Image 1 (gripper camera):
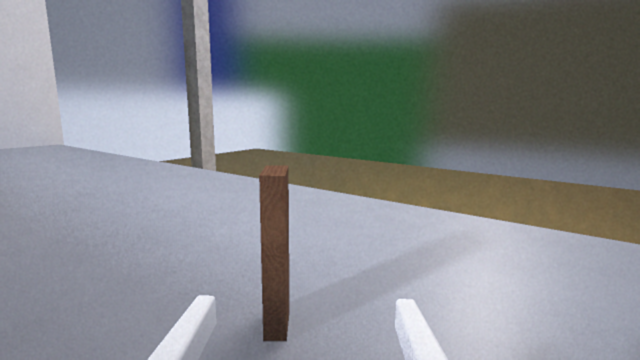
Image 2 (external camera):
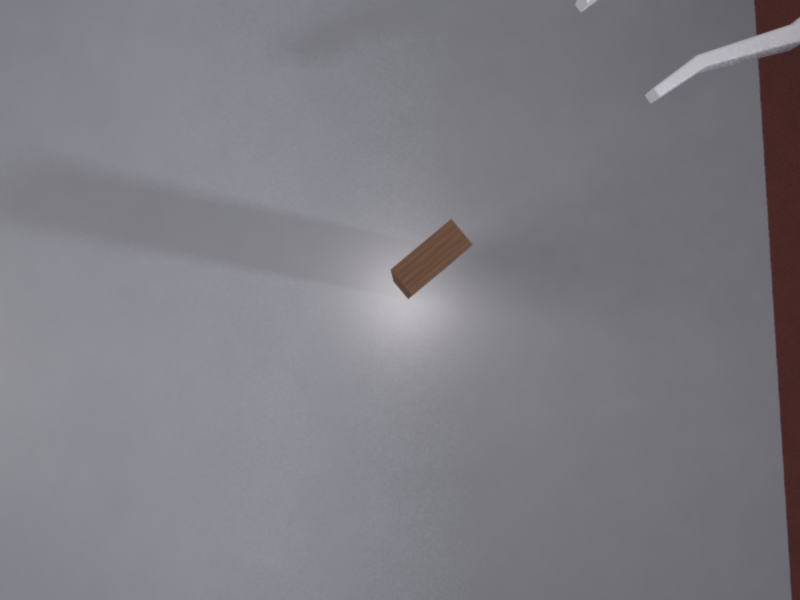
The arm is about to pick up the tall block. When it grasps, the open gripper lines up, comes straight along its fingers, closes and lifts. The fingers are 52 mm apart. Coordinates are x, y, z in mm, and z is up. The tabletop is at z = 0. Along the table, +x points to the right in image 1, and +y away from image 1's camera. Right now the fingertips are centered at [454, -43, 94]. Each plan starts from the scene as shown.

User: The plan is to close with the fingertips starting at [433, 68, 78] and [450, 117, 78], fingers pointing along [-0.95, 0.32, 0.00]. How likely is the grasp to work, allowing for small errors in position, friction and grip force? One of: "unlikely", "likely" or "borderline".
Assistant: unlikely

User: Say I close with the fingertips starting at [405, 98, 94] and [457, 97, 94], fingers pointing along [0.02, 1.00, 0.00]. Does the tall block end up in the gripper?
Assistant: Yes

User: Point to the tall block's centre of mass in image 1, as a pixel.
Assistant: [276, 251]

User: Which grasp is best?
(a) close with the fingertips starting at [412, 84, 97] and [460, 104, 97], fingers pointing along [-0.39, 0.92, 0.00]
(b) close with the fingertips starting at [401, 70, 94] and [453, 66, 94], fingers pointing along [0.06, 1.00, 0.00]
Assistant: (a)

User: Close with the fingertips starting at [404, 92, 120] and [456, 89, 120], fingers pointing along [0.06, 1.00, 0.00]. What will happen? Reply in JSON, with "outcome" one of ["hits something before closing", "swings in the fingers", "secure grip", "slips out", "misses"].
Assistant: {"outcome": "misses"}

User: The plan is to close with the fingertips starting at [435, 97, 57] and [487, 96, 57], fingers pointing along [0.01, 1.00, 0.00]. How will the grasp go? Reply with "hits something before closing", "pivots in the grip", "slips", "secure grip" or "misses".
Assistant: hits something before closing

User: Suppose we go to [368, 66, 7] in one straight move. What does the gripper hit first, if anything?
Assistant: The table

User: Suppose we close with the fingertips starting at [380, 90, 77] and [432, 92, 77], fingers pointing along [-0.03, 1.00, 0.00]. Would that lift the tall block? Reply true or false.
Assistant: false
